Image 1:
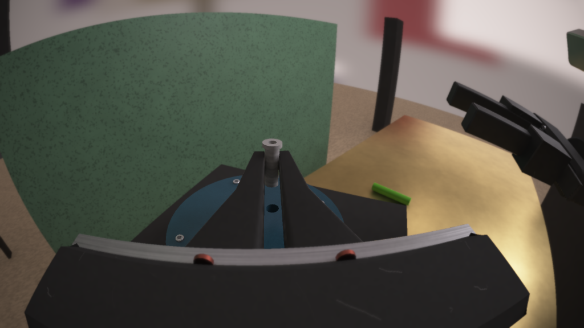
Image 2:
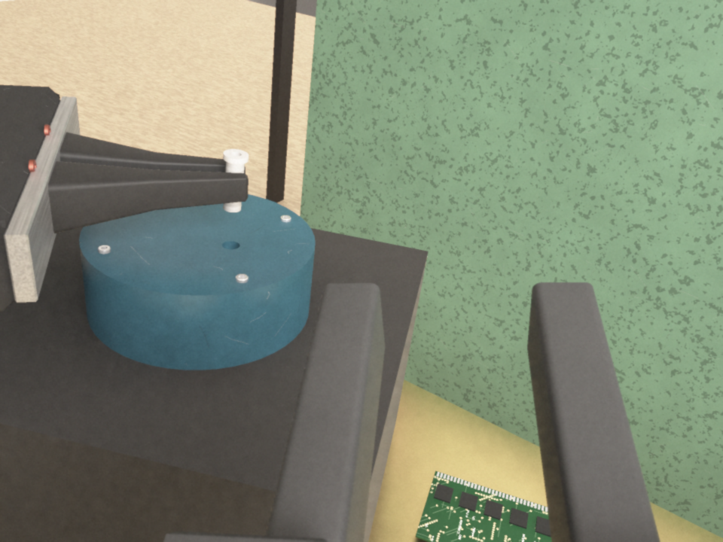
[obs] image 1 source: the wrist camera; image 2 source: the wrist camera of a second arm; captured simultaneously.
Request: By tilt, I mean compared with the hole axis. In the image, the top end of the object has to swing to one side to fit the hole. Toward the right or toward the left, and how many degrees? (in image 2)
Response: Toward the left, 3°
